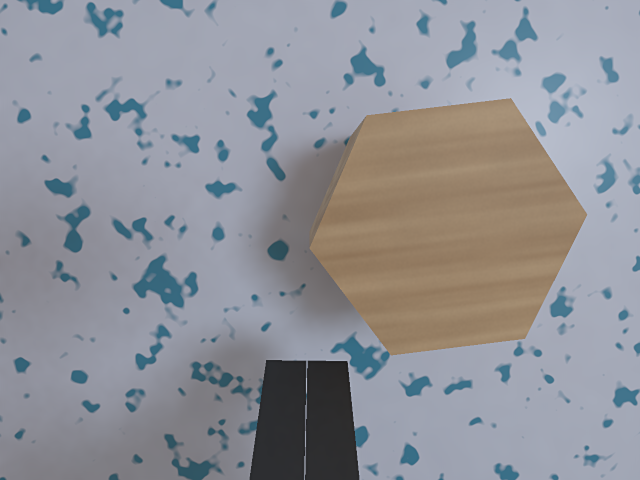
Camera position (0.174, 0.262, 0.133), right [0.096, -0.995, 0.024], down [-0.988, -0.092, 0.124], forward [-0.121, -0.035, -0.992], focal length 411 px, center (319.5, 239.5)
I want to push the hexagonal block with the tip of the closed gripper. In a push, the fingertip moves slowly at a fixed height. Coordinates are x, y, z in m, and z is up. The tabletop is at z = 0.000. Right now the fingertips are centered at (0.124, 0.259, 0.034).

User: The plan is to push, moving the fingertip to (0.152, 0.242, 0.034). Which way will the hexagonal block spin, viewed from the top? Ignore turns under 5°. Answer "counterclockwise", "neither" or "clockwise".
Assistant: neither
